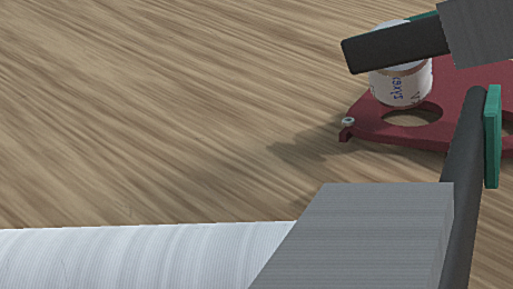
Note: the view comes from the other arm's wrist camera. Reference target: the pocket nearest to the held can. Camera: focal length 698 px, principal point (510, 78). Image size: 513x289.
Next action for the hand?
Swing the held can's tail end 2.6° to the right and 31.5° away from the viewer, pivoting on its leading end. Move the held can 4.0 mm to the right and 0.6 mm away from the viewer. Then slide it straight in.
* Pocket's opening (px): (411, 112)
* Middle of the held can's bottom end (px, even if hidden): (401, 86)
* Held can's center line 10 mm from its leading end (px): (400, 72)
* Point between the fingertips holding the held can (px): (381, 45)
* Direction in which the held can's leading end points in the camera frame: [-0.07, 0.59, 0.80]
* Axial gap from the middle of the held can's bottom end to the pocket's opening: 11.7 mm
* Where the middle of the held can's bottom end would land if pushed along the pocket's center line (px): (401, 112)
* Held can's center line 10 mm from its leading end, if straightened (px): (401, 63)
